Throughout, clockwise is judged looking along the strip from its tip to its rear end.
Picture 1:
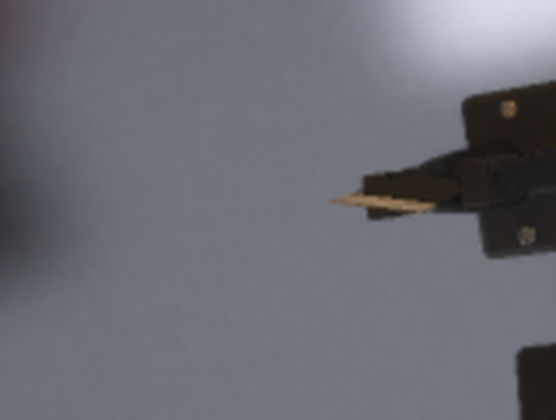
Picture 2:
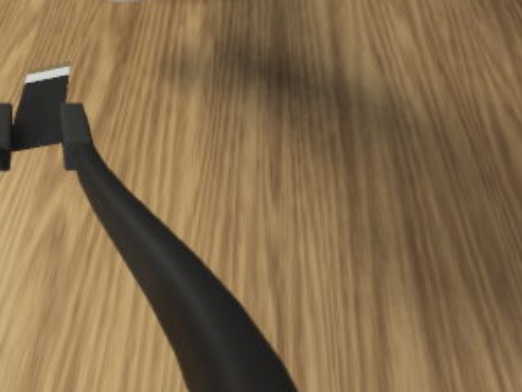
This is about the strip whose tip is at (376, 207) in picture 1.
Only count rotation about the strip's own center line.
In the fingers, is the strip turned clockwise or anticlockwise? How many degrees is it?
16 degrees clockwise

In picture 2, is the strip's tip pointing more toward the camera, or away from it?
away
